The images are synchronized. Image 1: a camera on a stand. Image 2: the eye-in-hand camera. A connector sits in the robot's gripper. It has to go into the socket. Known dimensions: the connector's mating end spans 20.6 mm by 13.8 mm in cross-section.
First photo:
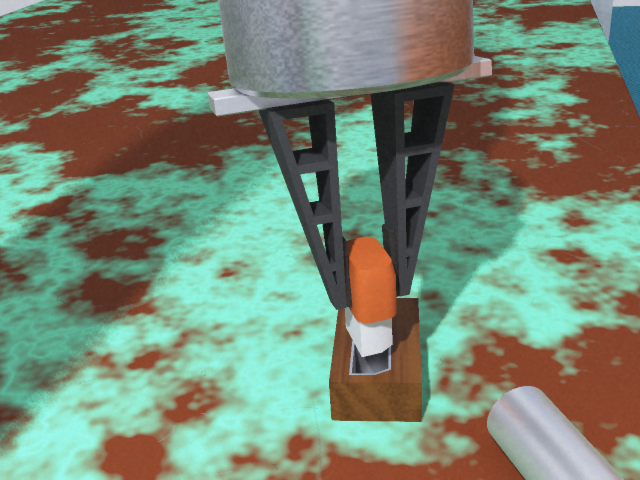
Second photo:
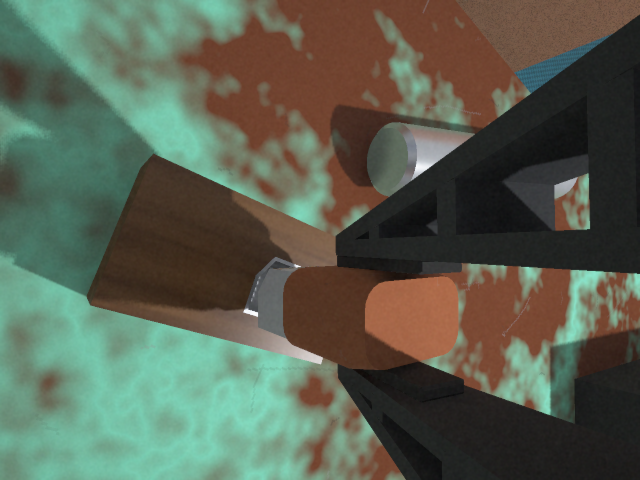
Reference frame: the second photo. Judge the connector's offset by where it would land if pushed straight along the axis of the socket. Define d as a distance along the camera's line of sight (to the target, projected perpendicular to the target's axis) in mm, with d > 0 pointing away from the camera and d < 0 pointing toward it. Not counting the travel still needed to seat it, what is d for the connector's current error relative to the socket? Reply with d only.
-2.9
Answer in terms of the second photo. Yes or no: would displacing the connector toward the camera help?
No
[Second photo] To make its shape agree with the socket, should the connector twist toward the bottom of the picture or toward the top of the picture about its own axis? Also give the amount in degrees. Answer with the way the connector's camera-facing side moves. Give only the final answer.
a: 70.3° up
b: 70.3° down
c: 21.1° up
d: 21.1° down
c
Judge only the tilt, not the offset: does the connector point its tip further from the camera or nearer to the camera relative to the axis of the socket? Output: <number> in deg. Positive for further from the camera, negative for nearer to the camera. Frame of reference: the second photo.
-2.7
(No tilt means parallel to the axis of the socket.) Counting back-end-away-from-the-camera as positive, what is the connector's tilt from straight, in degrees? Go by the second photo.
2.7 degrees
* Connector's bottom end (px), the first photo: (370, 338)
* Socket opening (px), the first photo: (370, 357)
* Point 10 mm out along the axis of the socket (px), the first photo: (370, 337)
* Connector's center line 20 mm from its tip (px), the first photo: (368, 297)
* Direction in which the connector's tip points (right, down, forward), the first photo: [0.07, 0.86, 0.50]
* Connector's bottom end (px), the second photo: (294, 294)
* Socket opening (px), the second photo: (290, 294)
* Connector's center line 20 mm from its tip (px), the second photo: (342, 304)
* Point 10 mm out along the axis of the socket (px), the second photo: (309, 298)
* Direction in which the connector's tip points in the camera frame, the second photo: [-0.57, 0.00, 0.82]
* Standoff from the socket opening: 7.2 mm
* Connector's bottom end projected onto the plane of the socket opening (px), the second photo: (281, 292)
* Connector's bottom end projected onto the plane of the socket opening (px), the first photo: (370, 353)
